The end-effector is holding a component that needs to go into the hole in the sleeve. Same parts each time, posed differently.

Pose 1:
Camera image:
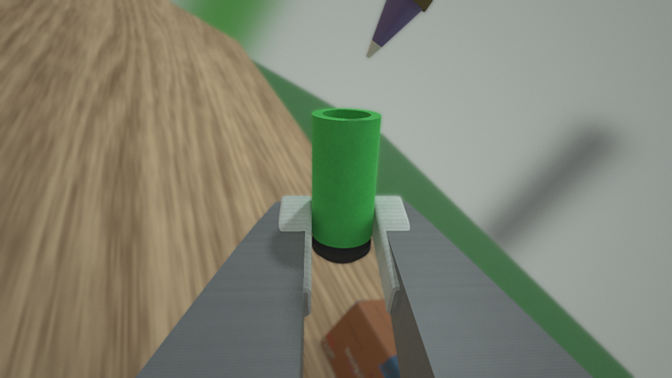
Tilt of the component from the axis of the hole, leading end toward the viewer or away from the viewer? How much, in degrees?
Away, 5 deg
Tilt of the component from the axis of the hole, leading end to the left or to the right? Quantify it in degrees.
Left, 32 deg
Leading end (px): (367, 57)

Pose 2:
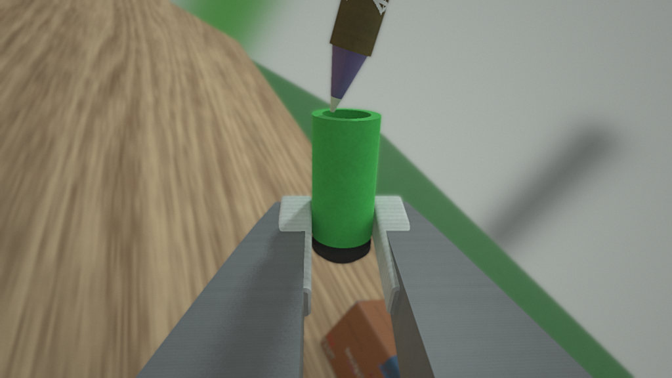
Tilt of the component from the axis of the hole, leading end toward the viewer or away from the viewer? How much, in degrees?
Away, 2 deg
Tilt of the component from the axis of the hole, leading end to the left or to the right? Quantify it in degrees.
Left, 15 deg
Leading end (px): (332, 111)

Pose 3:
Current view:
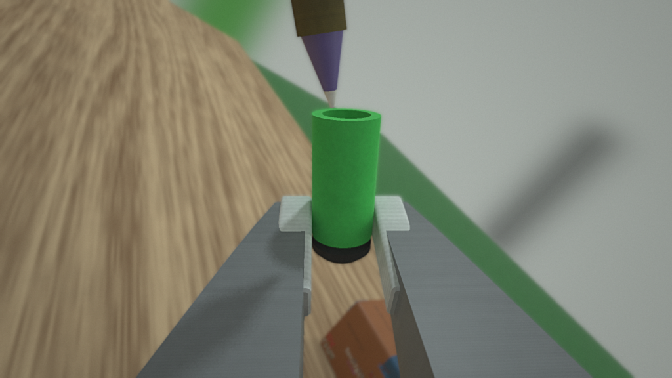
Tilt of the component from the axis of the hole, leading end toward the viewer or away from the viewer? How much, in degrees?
Away, 3 deg
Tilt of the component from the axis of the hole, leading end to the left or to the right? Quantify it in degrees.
Right, 9 deg
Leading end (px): (332, 107)

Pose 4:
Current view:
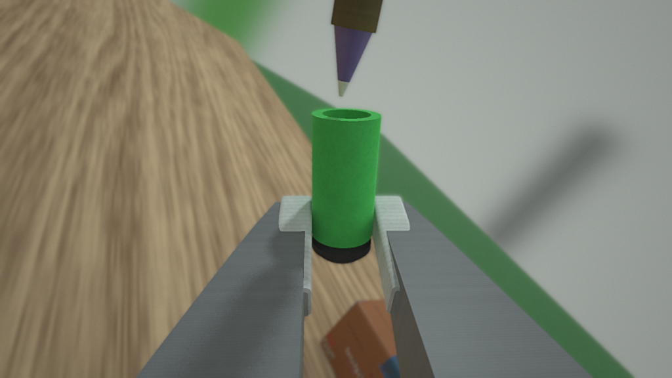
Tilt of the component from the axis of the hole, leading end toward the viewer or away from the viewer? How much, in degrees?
Away, 4 deg
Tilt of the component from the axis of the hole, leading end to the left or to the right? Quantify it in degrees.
Left, 9 deg
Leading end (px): (340, 96)

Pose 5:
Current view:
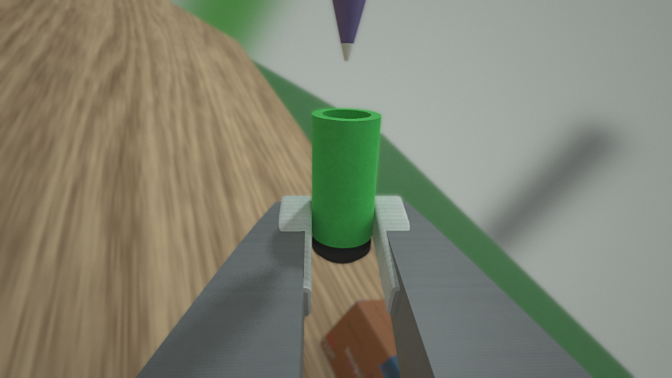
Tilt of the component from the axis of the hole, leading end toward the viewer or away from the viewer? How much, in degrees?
0 deg
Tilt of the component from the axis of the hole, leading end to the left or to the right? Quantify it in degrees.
0 deg
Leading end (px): (346, 60)

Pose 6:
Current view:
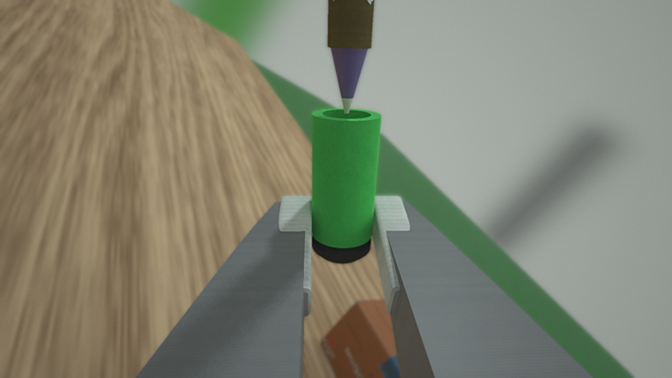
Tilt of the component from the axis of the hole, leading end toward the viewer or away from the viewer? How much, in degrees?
0 deg
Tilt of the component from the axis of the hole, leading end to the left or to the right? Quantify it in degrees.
0 deg
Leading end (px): (346, 113)

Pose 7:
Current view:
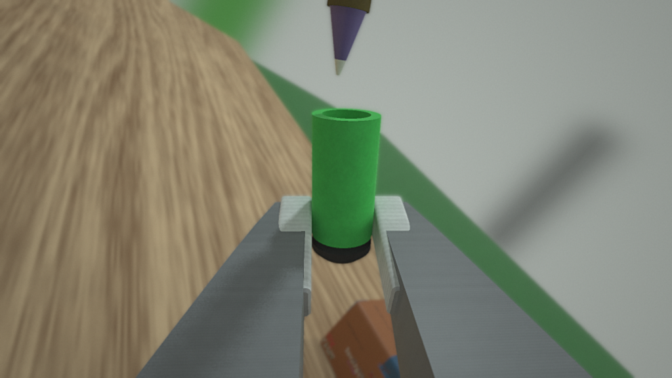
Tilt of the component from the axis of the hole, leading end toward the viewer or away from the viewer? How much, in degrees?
0 deg
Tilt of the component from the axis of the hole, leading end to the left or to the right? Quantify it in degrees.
Left, 7 deg
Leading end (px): (337, 75)
